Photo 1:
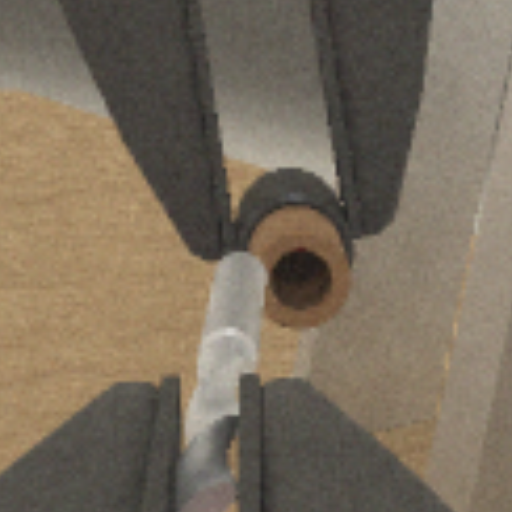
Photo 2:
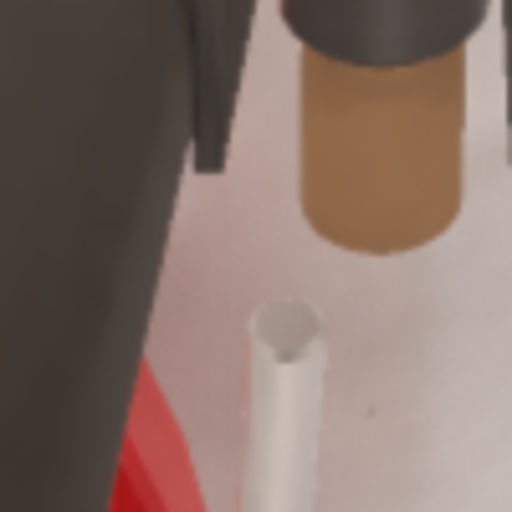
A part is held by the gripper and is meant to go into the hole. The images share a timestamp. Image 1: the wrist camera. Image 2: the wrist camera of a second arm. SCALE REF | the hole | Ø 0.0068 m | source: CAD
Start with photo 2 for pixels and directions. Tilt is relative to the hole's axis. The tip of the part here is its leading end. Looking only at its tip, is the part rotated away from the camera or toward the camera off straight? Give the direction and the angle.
Toward the camera, 5°
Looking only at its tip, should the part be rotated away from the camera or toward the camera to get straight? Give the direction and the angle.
Away from the camera, 5°
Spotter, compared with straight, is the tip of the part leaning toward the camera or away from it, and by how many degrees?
Toward the camera, 5°
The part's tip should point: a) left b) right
a
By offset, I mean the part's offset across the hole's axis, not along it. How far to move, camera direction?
2.9 mm away from the camera.
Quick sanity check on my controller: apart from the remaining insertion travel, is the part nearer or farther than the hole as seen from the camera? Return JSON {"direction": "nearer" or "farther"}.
{"direction": "nearer"}
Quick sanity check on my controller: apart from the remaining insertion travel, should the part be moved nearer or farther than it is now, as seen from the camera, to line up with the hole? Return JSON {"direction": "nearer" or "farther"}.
{"direction": "farther"}
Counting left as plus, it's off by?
6.4 mm
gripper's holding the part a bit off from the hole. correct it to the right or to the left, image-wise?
to the right
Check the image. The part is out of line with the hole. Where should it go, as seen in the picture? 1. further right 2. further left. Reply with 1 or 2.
1
